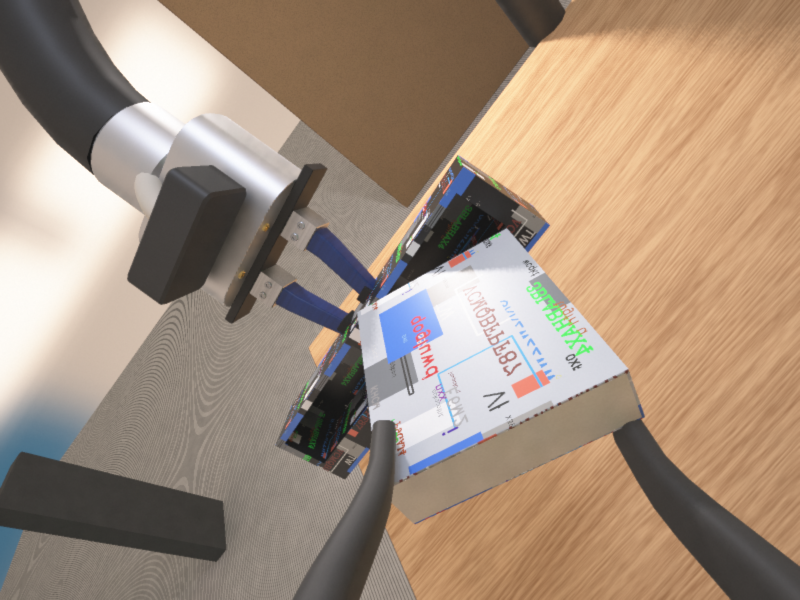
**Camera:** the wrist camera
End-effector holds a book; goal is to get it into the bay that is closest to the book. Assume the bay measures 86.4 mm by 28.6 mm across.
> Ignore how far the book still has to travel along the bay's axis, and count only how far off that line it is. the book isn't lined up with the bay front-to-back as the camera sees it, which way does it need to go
forward, toward the camera
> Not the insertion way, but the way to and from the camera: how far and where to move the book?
0.9 mm closer to the camera
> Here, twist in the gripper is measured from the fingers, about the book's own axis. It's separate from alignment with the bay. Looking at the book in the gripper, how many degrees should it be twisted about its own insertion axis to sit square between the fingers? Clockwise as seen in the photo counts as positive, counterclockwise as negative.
26.6°
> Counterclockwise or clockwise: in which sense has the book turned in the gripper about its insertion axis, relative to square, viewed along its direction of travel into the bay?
Counterclockwise
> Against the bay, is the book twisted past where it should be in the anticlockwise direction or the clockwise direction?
clockwise
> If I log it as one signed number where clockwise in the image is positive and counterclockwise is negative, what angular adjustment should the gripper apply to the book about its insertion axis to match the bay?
-28.4°
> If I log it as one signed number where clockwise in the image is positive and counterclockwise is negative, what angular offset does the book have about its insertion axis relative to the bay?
28.4°
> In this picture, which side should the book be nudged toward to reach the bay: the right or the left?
It should be nudged toward the left.
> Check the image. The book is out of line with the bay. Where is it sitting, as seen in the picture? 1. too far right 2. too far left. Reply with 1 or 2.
1
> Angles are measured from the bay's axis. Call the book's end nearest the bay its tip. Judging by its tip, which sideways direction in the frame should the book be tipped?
Right
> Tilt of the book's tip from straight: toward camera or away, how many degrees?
Toward, 7.6°
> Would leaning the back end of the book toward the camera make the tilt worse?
No
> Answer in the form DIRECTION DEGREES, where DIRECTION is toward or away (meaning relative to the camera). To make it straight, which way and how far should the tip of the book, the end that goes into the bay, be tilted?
away 7.6
